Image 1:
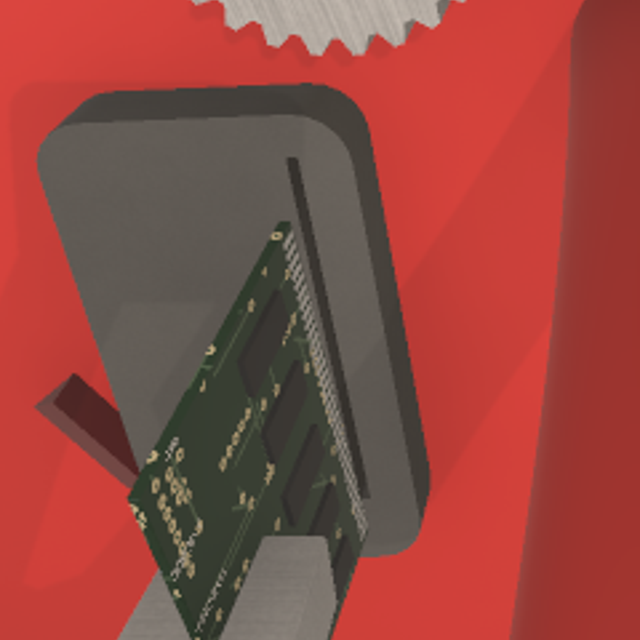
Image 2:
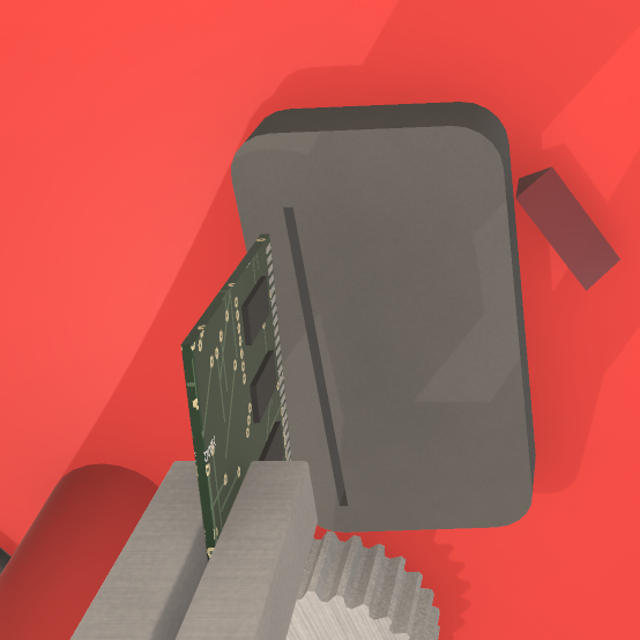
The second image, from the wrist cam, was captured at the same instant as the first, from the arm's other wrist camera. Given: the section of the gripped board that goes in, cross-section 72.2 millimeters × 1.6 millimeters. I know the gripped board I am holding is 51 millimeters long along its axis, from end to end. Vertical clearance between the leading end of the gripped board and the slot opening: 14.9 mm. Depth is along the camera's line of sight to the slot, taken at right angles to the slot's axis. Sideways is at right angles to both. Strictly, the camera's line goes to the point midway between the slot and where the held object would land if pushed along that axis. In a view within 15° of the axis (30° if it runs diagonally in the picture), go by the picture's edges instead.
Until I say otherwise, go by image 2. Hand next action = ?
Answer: Tilt the gripped board's rear end 11 deg to the far side, pivoting on its leading end. Twist it 3 deg counterclockwise, as seen from its rear end. Shift the gripped board 2.7 mm right and 1.8 mm to the near side. Then slide it straight in.
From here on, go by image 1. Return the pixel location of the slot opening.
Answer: (331, 343)
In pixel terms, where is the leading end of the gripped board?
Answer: (329, 392)
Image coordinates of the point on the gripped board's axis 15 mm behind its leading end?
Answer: (300, 462)
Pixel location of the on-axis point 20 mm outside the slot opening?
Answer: (303, 413)
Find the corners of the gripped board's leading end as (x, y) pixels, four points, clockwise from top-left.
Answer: (282, 227), (292, 228), (367, 523), (359, 523)
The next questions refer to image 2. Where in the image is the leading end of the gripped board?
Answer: (282, 413)
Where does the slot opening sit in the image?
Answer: (317, 367)
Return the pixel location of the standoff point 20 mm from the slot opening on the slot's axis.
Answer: (291, 427)
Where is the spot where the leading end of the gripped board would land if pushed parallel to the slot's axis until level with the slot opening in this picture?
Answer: (302, 369)
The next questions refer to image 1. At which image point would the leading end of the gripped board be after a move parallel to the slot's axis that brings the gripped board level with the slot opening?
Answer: (349, 341)
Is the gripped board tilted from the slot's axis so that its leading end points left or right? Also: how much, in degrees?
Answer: Right, 1 deg
